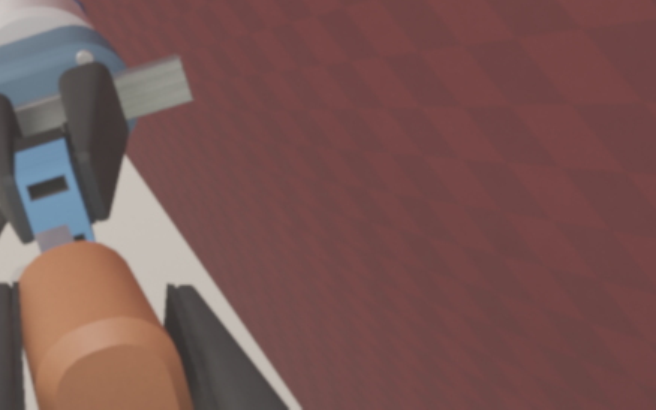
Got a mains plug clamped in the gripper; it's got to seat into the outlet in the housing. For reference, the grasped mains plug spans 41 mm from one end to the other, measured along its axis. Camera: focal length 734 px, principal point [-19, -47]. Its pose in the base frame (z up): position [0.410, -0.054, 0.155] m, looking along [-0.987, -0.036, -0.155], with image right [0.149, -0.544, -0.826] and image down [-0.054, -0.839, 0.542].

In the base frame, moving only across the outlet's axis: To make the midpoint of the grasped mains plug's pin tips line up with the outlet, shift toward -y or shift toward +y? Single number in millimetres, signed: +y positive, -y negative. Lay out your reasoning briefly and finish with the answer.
Move to the right ≈ 0.7 mm, along [0.21, -0.42, -0.88]
Move away from the viewer ≈ -3.4 mm, along [-0.10, -0.91, 0.41]
y: 0.7 × -0.42 + -3.4 × -0.91 = 2.8 mm
Answer: 2.8

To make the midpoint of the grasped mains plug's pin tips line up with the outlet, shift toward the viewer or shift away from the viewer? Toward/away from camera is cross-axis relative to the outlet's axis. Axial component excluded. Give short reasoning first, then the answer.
Tip at [60, 262], outlet at [57, 217]
Gap along the axis ≈ 11.8 mm
Pushed straight in, it lands at [56, 233]
Its miss has a component of 16.3 px away from the viewer
Scale that way ≈ 4.82 px/mm
Offset = 16.3 / 4.82 = 3.4 mm
Answer: toward

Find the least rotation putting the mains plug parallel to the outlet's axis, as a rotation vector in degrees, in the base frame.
[-1, -6, 5]

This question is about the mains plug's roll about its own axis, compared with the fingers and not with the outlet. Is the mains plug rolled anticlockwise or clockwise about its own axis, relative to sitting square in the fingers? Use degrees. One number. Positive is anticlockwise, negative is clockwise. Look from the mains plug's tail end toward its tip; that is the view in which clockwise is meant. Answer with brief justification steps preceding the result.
Across its tip, its midline runs from [44, 267] to [76, 257]
Square in the fingers, that would run from [43, 263] to [76, 261]
So it's rolled about 16° anticlockwise
Answer: 16

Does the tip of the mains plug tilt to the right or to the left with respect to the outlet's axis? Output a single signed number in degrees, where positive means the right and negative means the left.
-7

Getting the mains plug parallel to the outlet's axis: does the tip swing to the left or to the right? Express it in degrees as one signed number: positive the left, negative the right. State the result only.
-7

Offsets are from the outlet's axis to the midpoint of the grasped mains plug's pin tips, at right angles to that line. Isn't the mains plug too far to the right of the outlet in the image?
No

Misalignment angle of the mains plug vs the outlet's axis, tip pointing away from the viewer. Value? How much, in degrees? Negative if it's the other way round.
-2

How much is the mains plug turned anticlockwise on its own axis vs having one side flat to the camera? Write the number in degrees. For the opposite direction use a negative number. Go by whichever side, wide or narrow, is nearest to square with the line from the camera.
-5

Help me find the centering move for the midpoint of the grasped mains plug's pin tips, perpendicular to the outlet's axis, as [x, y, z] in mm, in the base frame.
[0.5, 2.8, -2.0]

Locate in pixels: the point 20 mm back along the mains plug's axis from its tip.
[84, 326]

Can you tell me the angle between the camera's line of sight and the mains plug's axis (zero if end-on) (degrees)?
30

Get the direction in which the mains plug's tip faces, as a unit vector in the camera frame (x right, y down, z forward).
[-0.09, -0.09, 0.99]

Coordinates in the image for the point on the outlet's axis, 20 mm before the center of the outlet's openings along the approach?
[64, 266]

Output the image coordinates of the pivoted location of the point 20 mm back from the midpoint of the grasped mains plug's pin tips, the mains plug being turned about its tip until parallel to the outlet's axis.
[68, 324]
